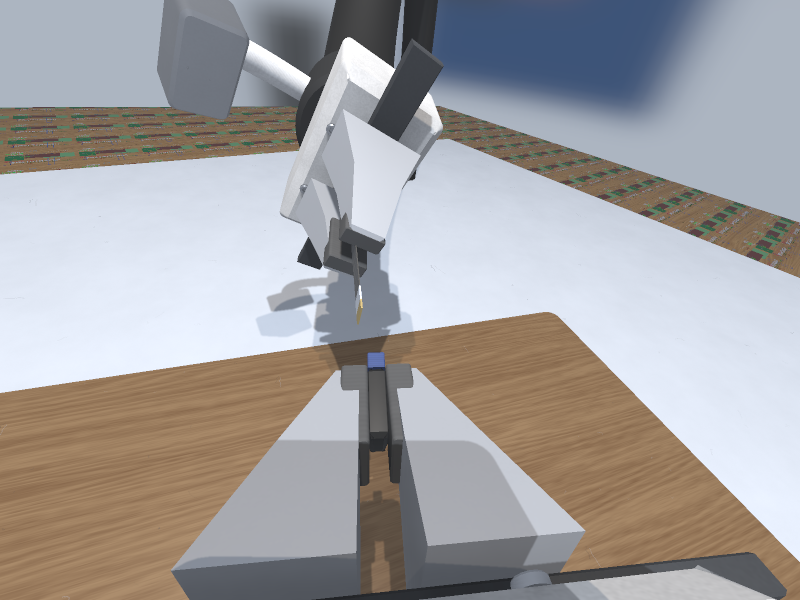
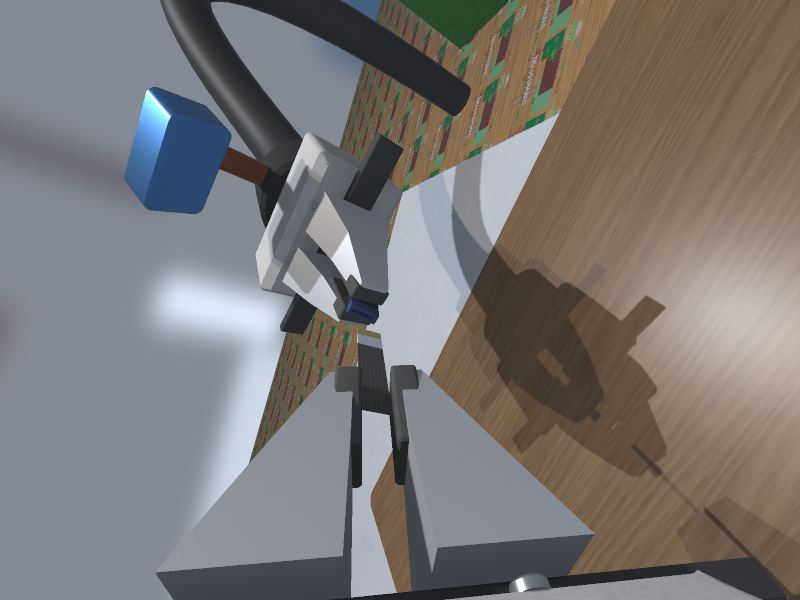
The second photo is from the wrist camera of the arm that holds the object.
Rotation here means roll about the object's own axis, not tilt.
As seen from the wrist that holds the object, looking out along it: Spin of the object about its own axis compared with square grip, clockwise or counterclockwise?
clockwise
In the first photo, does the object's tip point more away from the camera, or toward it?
toward
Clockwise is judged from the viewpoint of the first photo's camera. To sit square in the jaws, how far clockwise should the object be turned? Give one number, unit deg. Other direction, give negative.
19
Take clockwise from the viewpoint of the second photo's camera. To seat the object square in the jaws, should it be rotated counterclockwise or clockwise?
counterclockwise
